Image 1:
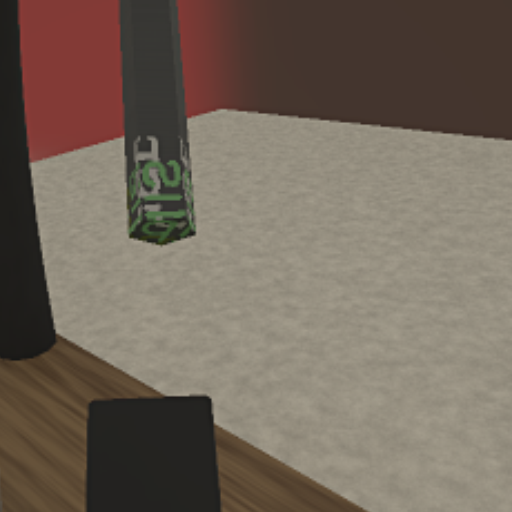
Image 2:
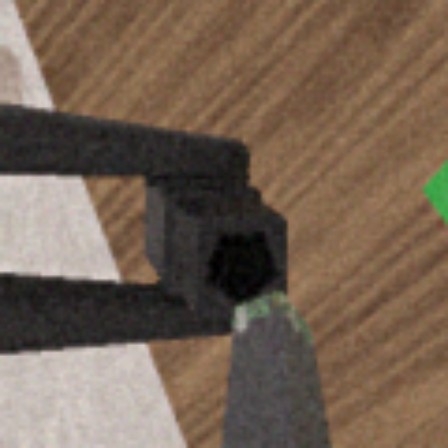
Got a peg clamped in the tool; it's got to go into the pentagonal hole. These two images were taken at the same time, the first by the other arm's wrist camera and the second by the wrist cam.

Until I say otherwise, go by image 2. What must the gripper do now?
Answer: Tilt the peg's tail end 13° right, pivoting on its leading end. Twist it 19° clockwise, as seen from its tail end. Move the peg 2.4 mm right and 2.8 mm up in the image. Then guide it straight in.
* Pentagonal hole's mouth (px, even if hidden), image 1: [150, 418]
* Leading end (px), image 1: [162, 231]
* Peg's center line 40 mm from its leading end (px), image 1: [149, 19]
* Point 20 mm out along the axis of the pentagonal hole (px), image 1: [146, 289]
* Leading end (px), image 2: [269, 331]
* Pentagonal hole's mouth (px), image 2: [242, 265]
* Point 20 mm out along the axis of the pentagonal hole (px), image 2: [272, 293]
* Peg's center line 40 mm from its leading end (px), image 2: [272, 434]
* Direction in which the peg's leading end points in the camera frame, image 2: [-0.06, 0.04, 1.00]
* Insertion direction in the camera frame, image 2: [-0.28, 0.03, 0.96]
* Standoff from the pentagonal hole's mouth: 28.6 mm
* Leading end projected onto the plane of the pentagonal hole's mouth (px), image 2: [226, 284]
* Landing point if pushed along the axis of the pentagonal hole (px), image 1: [172, 410]

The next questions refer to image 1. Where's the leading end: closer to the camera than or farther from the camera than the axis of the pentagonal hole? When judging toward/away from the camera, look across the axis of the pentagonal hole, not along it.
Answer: Closer

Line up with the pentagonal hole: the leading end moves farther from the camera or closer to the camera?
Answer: Farther

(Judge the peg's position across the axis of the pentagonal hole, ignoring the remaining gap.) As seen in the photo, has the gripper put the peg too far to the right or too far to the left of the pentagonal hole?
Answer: It has put it too far to the right.

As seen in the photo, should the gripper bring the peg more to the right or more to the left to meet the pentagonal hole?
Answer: It should bring it more to the left.
